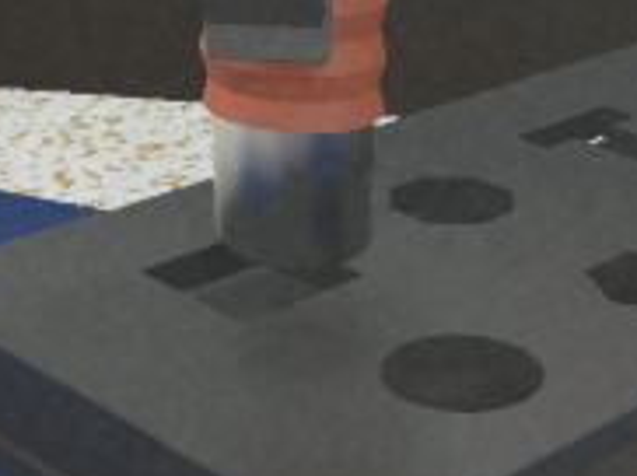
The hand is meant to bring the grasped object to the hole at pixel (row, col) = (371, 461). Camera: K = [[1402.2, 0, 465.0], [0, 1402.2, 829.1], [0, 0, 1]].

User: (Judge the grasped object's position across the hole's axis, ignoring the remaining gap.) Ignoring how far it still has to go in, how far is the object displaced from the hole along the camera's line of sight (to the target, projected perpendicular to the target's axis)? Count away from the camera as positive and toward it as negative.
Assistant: +25.0 mm
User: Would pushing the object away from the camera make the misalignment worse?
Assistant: Yes
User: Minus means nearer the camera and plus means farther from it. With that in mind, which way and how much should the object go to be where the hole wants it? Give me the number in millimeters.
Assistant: -25.0 mm
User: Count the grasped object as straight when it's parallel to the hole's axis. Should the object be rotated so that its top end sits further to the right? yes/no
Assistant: no
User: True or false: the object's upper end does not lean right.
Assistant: false
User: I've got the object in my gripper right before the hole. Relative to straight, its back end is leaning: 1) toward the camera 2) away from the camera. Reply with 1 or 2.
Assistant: 2
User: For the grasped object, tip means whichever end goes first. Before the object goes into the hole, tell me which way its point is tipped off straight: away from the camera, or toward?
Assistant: Toward
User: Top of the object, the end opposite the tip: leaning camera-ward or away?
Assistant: Away
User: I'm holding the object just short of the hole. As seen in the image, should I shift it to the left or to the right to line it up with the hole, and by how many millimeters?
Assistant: To the right, 24.1 mm
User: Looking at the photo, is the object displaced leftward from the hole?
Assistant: Yes
